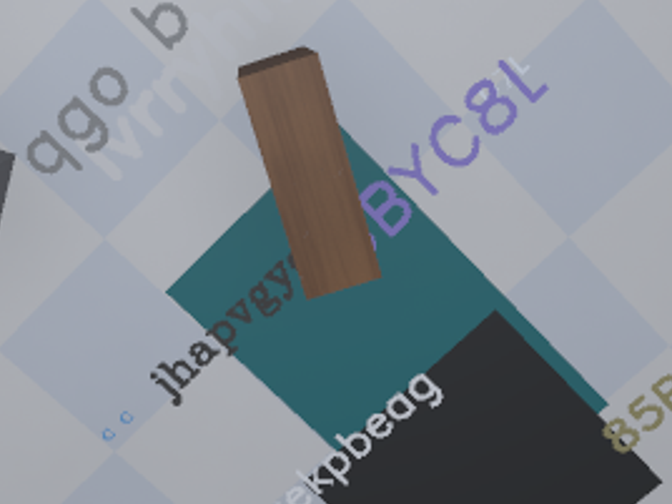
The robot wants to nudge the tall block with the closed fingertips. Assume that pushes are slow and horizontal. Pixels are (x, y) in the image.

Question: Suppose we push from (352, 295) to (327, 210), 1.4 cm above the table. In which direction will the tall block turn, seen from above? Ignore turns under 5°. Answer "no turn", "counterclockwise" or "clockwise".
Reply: no turn
